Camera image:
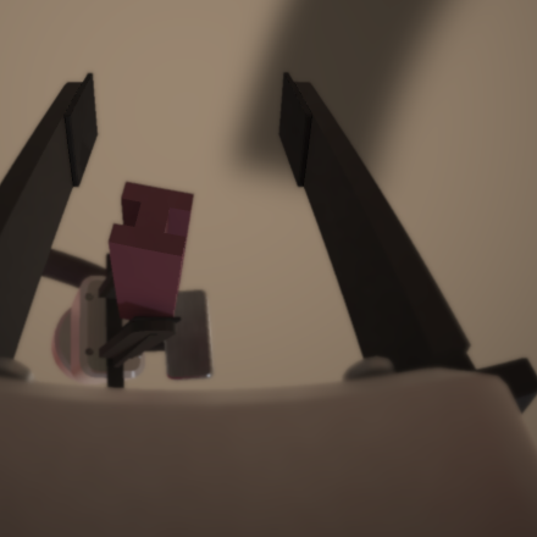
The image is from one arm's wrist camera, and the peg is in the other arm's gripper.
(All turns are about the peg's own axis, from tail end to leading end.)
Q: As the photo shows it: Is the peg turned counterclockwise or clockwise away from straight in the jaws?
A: clockwise
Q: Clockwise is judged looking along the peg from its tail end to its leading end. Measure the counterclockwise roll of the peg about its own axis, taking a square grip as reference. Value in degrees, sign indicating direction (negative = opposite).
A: 14
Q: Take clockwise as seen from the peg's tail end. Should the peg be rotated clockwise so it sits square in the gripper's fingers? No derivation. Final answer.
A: yes
